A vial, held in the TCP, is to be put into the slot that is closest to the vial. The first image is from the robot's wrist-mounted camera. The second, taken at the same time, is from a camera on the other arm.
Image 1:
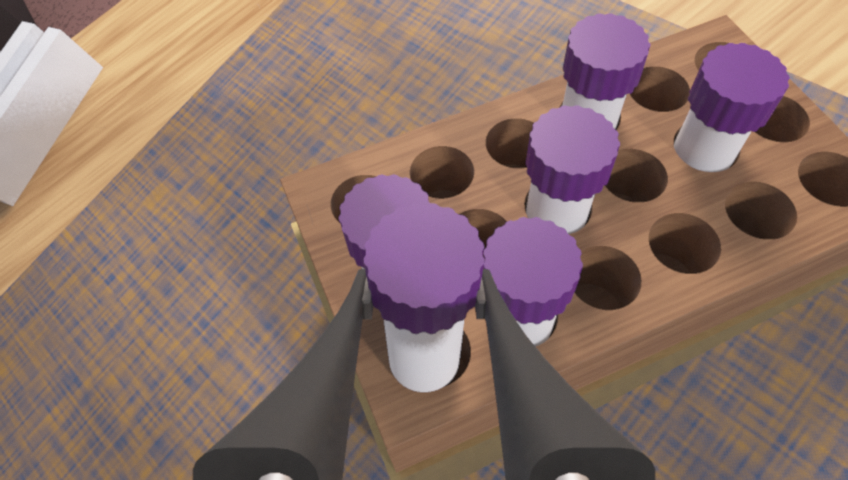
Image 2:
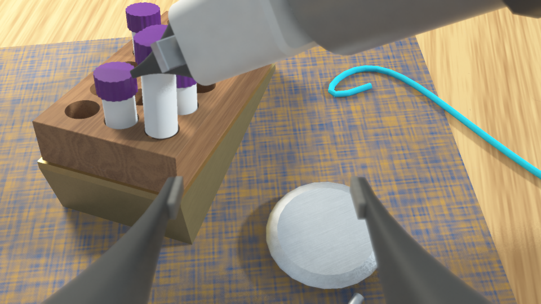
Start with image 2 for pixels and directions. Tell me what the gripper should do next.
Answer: Tilt the vial's tail end 2.1 deg toward the camera, pivoting on its leading end. Move the vial 3.9 mm away from the camera. Then slide it straight in.
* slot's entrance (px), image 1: (433, 351)
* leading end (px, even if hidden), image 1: (424, 359)
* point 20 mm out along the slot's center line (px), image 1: (430, 324)
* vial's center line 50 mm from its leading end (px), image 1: (424, 278)
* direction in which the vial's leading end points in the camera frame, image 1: [0.00, 0.51, 0.86]
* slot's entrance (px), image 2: (162, 129)
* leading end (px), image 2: (161, 130)
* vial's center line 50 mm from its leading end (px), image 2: (157, 56)
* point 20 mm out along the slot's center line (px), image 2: (159, 101)
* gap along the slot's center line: 1.7 mm
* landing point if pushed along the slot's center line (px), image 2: (161, 132)
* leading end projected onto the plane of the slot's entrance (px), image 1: (424, 361)
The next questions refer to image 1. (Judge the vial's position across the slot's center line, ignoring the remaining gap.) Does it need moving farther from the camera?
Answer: Yes.
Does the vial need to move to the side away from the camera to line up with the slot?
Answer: Yes
